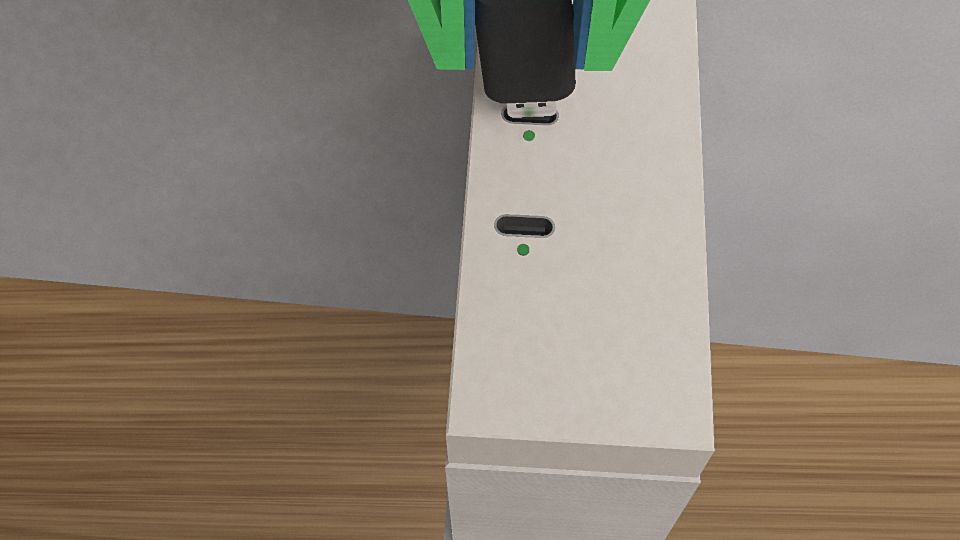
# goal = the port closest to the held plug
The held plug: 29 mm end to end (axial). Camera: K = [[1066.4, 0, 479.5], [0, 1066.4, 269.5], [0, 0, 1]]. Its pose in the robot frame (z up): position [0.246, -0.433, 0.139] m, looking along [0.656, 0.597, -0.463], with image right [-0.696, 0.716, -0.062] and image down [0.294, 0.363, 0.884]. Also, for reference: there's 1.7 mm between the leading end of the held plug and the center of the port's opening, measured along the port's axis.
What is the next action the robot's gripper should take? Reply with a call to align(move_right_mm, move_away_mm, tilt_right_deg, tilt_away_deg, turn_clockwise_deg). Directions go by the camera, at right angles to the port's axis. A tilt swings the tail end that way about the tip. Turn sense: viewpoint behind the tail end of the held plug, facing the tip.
align(-0.3, 0.6, 5, -2, 3)
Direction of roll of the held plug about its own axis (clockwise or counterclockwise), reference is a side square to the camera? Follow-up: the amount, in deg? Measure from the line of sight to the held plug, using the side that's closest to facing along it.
clockwise, 3 degrees
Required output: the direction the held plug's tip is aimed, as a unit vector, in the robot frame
[0.65, 0.76, 0.04]
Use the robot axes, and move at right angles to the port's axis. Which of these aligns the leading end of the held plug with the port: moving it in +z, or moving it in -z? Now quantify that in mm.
-z, 0.6 mm
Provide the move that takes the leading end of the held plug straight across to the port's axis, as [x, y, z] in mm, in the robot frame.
[0.2, -0.2, -0.6]
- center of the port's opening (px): [530, 114]
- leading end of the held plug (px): [532, 111]
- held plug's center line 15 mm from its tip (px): [527, 51]
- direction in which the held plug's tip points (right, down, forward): [0.09, 0.50, 0.86]
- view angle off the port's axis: 36 degrees
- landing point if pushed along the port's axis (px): [531, 117]
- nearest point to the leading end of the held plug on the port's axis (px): [530, 108]
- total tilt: 6 degrees
